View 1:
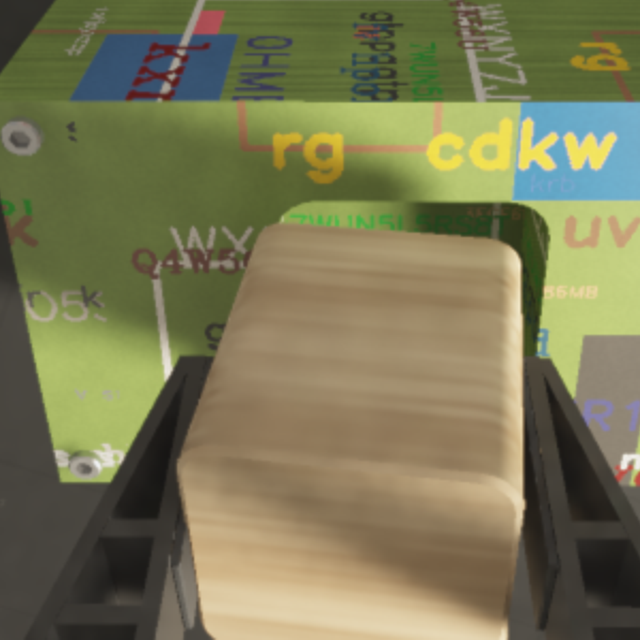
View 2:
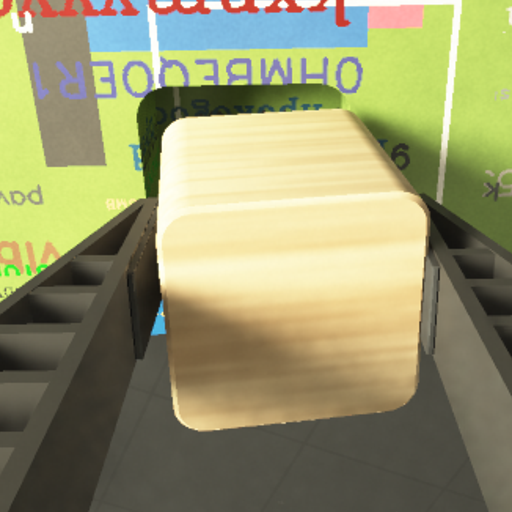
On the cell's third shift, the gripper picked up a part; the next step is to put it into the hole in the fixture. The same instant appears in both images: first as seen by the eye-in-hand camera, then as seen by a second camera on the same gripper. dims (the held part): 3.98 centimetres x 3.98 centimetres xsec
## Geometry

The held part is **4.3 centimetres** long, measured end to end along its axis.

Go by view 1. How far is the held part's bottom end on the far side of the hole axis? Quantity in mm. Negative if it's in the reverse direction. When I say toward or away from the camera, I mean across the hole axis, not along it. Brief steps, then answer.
View 1: leading end at [385, 327], hole at [409, 311]
View 2: leading end at [266, 205], hole at [246, 184]
Let g be the gap along the axis, d the offset away from view 1's camera, and s the offset to the right in view 1
s ≈ -4.0 mm
In view 1 it looks 2.2 mm out along the axis: 0.64 g + 0.77 d + 0.01 s = 2.2
In view 2 it looks 4.1 mm out along the axis: 0.43 g - 0.89 d + 0.15 s = 4.1
Solving: g = 6.2 mm, d = -2.3 mm
Final answer: -2.3
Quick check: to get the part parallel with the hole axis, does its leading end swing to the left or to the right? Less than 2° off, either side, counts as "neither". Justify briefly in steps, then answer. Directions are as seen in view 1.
Leading end at [385, 327]
30 mm back along its center line: [360, 485]
If it were straight, that would be at [389, 479]
The difference has a component of 29.1 px to the left
At about 7.59 px/mm, that's 29.1 / 7.59 = 3.8 mm
Its back end leans asin(3.8 / 30) = 7° that way, so its leading end points to the right
Final answer: left
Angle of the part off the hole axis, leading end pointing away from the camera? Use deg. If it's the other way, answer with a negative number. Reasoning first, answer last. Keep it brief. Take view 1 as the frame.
Leading end at [385, 327]
30 mm back along its center line: [360, 485]
If it were straight, that would be at [389, 479]
The difference has a component of 7.1 px further from the camera
At about 5.3 px/mm, that's 7.1 / 5.3 = 1.3 mm
Its back end leans asin(1.3 / 30) = 2° that way, so its leading end points nearer to the camera
Final answer: -2
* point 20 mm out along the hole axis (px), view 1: [415, 400]
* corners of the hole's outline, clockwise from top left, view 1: [272, 201], [554, 202], [530, 409], [283, 407]
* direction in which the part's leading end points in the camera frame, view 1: [0.13, -0.52, 0.84]
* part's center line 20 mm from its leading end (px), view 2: [278, 251]
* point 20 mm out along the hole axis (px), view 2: [243, 230]
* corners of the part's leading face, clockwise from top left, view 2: [163, 121], [359, 110], [355, 278], [179, 294]
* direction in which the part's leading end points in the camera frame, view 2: [-0.13, -0.41, 0.90]
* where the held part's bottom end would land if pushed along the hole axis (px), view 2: [266, 192]
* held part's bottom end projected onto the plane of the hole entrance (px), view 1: [385, 301]
